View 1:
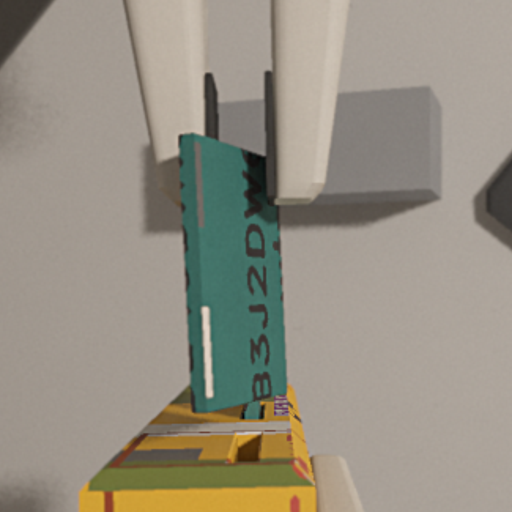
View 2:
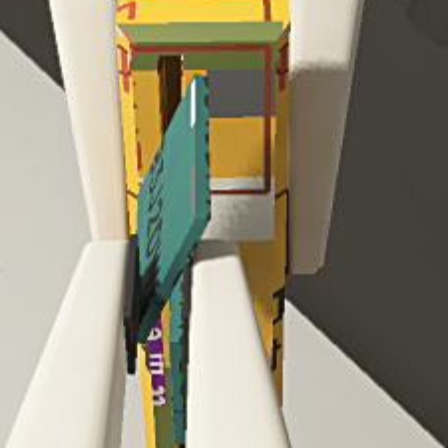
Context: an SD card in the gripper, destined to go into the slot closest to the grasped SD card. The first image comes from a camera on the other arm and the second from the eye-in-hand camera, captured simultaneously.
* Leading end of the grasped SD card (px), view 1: (243, 402)
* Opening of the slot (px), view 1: (246, 445)
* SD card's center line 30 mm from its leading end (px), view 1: (232, 163)
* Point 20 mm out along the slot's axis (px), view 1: (242, 289)
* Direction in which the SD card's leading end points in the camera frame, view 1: [0.05, 1.00, 0.03]
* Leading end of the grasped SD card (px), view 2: (171, 135)
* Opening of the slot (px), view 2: (172, 124)
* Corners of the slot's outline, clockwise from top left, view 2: (158, 56), (180, 56), (185, 188), (165, 188)
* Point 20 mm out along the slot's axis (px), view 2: (168, 206)
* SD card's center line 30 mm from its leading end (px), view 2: (169, 272)
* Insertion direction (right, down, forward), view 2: [0.02, -0.56, 0.83]
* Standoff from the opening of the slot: 6 mm
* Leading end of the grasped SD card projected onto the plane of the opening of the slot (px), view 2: (173, 113)
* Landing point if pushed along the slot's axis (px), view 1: (245, 448)

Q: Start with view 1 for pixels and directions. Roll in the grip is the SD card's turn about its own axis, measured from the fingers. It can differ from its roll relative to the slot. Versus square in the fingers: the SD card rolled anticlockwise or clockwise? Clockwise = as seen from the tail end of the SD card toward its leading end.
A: Clockwise

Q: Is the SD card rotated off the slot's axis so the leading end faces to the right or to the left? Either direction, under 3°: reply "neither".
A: neither

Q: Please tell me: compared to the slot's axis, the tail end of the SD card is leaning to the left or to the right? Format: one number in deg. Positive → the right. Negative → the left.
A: -1.2

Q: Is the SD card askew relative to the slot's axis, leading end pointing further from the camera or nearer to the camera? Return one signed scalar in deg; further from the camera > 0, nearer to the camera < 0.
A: -0.8

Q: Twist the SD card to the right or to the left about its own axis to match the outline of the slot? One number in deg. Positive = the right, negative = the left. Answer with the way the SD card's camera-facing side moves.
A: +23.2

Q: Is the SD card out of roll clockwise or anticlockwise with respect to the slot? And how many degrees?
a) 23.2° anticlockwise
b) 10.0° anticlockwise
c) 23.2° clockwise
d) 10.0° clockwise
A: c

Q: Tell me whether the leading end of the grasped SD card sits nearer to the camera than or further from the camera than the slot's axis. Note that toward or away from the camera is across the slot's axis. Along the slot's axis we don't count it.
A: Nearer

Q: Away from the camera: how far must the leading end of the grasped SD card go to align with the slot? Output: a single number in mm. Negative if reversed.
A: +2
